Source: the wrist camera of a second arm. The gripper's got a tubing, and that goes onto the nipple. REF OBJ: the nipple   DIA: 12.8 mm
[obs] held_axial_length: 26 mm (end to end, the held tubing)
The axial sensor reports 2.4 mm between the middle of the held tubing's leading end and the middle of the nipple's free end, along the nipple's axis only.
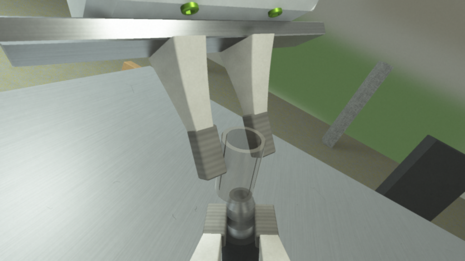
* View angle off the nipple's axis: 52.5°
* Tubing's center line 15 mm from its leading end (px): [239, 162]
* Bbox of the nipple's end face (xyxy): [229, 187, 252, 201]
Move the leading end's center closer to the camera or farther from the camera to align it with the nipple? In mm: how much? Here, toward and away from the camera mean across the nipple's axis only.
1 mm closer
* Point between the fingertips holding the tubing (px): [240, 164]
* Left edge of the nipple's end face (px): [229, 194]
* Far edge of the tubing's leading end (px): [235, 175]
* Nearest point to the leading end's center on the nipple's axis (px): [240, 189]
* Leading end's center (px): [234, 188]
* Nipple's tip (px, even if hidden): [240, 194]
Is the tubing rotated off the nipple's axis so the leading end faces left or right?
Left
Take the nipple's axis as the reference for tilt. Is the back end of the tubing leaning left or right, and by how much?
Right, 7.9°
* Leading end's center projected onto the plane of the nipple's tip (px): [234, 193]
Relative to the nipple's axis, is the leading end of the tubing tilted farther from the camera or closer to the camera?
Farther
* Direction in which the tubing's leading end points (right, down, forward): [-0.13, 0.83, 0.55]
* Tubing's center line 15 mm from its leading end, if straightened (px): [234, 157]
